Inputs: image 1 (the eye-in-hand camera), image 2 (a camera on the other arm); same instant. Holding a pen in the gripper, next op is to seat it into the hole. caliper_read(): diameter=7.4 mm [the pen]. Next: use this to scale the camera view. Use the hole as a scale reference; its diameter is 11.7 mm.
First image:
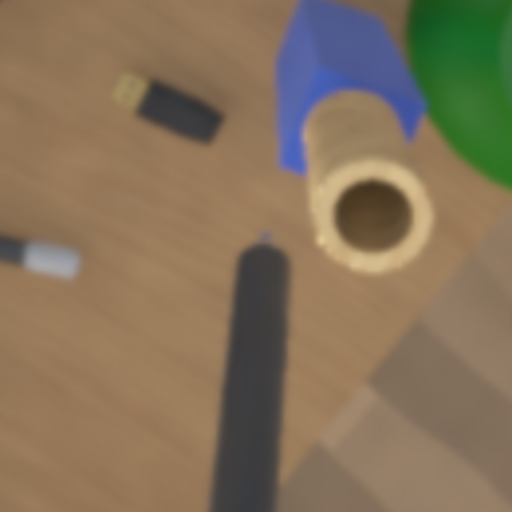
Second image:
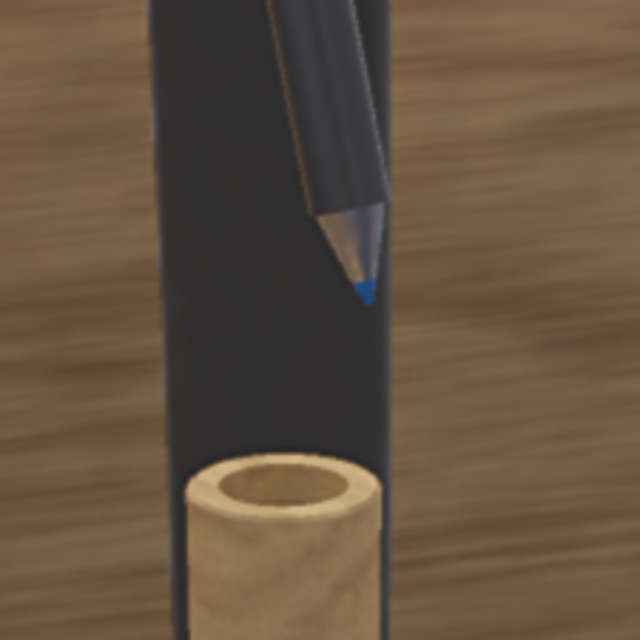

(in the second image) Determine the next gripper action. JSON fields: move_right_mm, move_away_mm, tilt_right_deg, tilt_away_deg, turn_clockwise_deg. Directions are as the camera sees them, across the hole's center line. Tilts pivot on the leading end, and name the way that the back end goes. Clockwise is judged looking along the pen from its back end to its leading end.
{"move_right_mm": -7.7, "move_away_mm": -13.0, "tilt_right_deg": 11, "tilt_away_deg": -9, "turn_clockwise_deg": 0}
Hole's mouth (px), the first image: x=373, y=216
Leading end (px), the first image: x=266, y=234
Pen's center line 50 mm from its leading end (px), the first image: x=247, y=457
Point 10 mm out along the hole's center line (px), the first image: x=377, y=235
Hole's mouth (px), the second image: x=283, y=484
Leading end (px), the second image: x=369, y=303
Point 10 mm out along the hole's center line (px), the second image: x=282, y=377
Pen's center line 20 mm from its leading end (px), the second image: x=326, y=88
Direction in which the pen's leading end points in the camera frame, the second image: [0.22, 0.96, 0.16]
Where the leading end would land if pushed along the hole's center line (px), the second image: x=368, y=438
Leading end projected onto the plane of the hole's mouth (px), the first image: x=266, y=210
